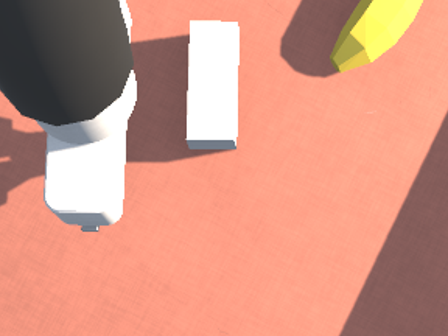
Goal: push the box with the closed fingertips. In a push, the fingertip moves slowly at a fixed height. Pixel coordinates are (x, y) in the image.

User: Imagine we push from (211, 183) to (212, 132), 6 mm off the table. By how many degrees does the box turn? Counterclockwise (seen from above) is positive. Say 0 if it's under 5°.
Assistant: 0
